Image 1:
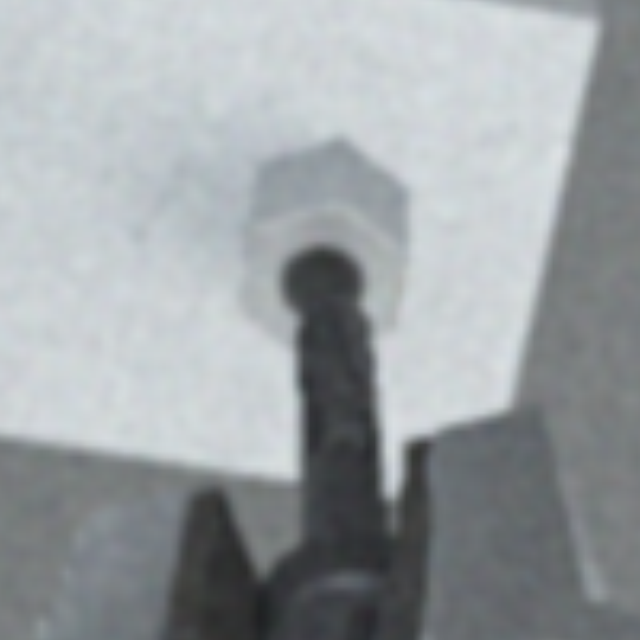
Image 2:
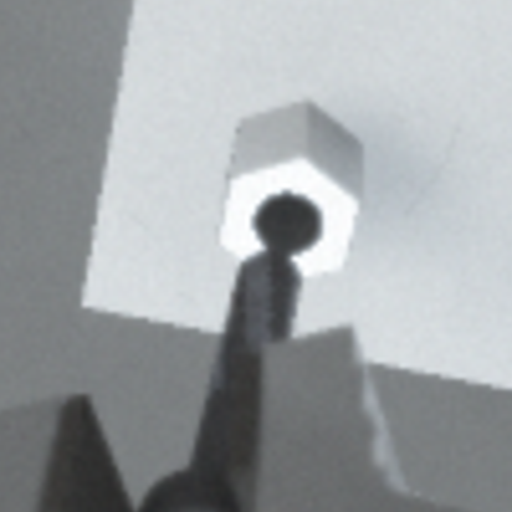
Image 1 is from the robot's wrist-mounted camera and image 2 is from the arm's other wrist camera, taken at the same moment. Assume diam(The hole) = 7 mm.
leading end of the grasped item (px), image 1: (334, 331)
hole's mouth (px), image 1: (322, 284)
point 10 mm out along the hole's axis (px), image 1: (317, 345)
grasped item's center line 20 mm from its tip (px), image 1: (342, 464)
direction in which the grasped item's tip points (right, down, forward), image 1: [-0.09, -0.44, 0.89]
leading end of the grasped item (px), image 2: (270, 275)
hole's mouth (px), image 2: (288, 223)
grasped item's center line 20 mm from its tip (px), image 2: (242, 398)
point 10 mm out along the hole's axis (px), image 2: (283, 275)
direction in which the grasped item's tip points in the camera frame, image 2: [0.09, -0.49, 0.87]
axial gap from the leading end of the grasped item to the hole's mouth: 8.9 mm
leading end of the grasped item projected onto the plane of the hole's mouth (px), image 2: (275, 229)
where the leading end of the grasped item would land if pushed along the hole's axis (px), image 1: (337, 277)
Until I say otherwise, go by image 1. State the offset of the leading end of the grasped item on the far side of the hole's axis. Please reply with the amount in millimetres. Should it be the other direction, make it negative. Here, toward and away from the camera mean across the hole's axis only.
-0.7
